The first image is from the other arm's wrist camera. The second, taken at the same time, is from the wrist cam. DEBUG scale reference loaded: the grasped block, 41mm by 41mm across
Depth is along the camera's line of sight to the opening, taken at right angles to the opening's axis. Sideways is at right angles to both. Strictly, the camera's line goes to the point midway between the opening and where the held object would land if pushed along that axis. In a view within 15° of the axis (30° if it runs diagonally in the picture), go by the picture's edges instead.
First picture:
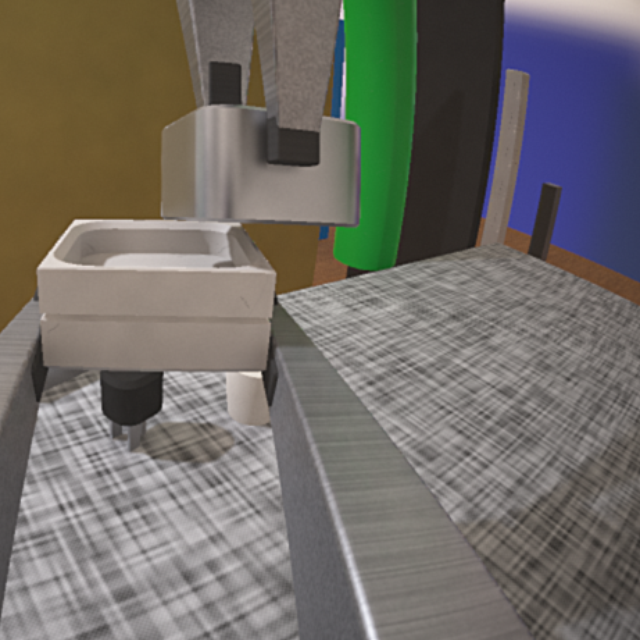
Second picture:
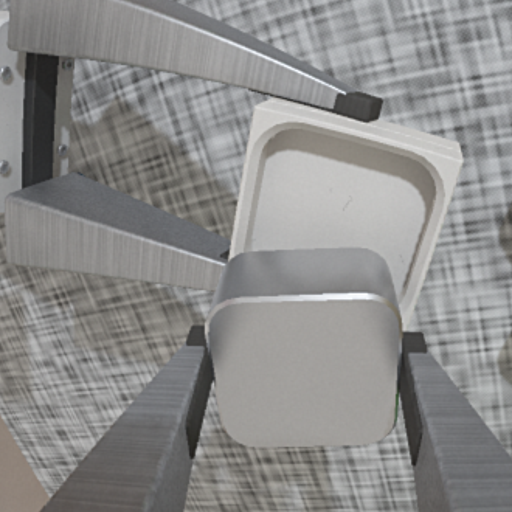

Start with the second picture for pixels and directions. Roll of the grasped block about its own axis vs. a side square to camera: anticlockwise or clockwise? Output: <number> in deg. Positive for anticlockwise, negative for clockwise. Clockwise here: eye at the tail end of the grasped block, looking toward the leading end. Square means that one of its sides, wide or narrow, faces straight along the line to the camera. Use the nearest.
4
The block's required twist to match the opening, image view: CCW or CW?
CW
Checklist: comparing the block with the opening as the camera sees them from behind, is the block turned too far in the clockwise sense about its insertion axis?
No
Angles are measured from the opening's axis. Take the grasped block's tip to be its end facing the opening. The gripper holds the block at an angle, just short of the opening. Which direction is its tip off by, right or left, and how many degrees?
Left, 11 degrees
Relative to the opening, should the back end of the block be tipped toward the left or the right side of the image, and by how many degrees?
Toward the left side, 11 degrees
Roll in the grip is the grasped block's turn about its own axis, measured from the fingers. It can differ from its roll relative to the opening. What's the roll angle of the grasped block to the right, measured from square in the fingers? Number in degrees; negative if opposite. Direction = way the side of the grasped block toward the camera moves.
-4
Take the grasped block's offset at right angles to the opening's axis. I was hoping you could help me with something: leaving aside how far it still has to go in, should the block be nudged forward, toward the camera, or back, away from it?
forward
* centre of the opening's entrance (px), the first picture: (156, 239)
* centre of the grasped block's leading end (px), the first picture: (255, 222)
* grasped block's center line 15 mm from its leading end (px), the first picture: (256, 161)
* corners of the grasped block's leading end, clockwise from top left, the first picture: (158, 219), (287, 222), (368, 228), (208, 222)
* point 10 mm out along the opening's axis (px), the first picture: (157, 199)
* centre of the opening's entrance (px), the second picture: (333, 228)
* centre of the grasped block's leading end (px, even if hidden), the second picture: (307, 322)
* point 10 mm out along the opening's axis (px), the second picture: (326, 243)
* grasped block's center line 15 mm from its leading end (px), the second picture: (306, 356)
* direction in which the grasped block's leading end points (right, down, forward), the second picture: [0.01, -0.57, 0.82]
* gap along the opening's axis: 5.2 mm
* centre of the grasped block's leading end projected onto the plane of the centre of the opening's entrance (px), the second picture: (311, 312)
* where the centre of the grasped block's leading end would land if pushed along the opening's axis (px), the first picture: (254, 242)
